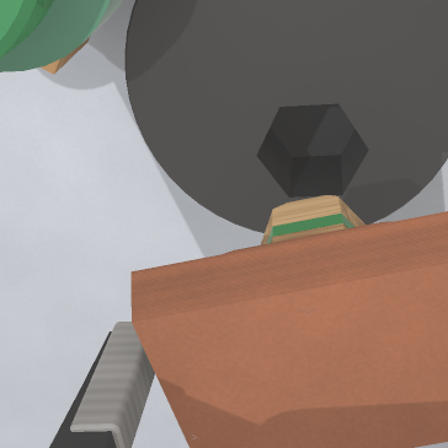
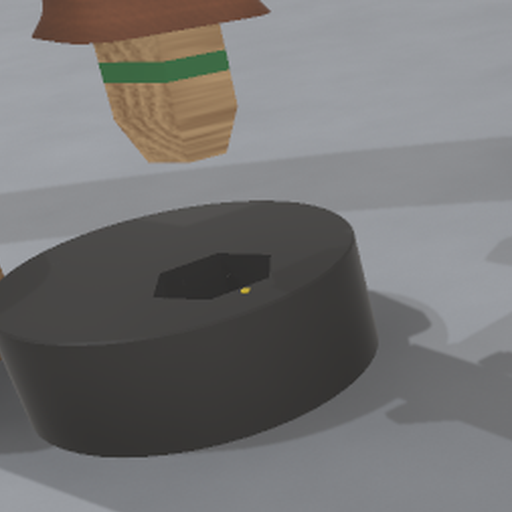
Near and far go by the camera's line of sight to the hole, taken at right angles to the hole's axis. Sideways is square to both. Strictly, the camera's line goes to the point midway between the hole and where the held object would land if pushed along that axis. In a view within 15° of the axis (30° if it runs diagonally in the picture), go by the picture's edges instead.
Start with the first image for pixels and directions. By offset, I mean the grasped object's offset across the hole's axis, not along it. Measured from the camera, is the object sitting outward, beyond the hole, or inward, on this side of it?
Outward
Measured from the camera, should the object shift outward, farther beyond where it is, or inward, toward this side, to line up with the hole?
Inward
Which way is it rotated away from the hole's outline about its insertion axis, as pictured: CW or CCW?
CCW
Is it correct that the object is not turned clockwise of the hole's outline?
Yes
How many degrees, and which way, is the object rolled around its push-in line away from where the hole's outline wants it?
7.2° counterclockwise.
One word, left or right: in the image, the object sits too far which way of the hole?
right
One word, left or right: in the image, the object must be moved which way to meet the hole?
left
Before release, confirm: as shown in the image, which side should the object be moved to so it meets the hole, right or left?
Left
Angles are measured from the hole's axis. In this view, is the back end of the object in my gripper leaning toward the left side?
No
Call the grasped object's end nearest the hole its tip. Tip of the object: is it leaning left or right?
Left.
